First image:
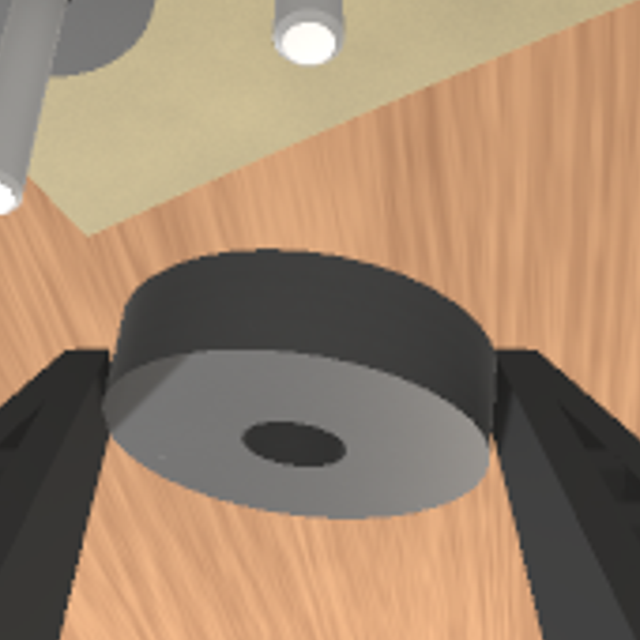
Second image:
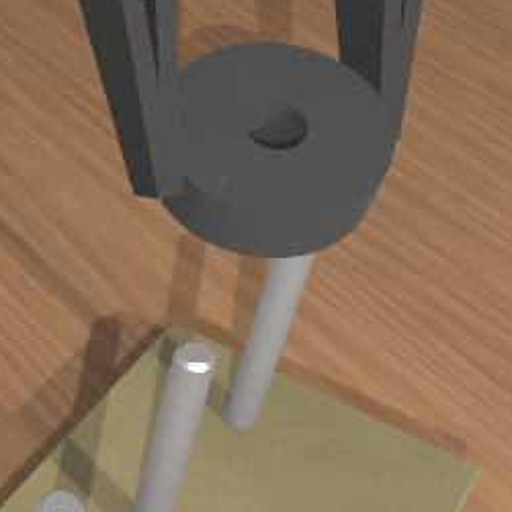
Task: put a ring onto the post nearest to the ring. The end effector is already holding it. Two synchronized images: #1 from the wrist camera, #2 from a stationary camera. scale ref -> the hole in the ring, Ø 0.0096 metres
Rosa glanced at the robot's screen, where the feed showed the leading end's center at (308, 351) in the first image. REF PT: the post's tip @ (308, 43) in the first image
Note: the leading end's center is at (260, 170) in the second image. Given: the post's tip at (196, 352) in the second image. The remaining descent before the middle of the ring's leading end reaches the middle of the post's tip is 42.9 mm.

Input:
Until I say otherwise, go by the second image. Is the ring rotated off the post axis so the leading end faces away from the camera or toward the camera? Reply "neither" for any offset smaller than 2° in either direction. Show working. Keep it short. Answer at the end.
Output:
If it were straight, the ring would be seen about 58° from end-on
It's seen about 44° from end-on
Its tail end leans 58 - 44 = 14° toward the camera, so its leading end points away from the camera
Answer: Away
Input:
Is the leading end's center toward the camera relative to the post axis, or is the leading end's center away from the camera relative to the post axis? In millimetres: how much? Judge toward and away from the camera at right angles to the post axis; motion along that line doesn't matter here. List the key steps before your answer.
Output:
The second image: leading end at (260, 170), post at (196, 352)
The first image: leading end at (308, 351), post at (308, 43)
Let g be the gap along the axis, d the offset away from the second image's camera, and s the offset to the right in the second image
s ≈ 2.4 mm
In the second image it looks 30.2 mm out along the axis: 0.75 g + 0.66 d = 30.2
In the first image it looks 28.5 mm out along the axis: 0.59 g - 0.59 d + 0.54 s = 28.5
Solving: g = 43.0 mm, d = -3.1 mm
Answer: Toward, 3.1 mm
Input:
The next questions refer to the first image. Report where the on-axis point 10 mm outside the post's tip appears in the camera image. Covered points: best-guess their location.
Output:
(309, 97)
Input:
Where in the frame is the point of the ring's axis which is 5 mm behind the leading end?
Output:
(301, 399)
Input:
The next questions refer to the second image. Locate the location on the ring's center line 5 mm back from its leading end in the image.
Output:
(268, 147)
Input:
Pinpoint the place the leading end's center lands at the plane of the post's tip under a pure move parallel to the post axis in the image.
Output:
(205, 366)
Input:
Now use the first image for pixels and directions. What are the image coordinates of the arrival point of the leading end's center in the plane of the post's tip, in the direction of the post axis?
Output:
(306, 69)
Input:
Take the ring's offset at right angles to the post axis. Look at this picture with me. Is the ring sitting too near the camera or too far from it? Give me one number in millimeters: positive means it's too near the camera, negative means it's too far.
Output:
-3.8 mm
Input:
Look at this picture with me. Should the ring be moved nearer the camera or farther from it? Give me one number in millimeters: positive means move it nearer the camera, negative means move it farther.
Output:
+3.8 mm
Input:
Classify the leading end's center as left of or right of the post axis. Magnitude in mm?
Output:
Left, 0.3 mm
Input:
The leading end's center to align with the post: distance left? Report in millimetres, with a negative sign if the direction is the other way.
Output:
-0.3
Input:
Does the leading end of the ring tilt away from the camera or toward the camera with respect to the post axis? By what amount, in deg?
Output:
Toward, 12°
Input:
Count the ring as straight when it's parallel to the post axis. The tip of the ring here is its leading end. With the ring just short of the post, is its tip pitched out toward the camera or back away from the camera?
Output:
Out toward the camera
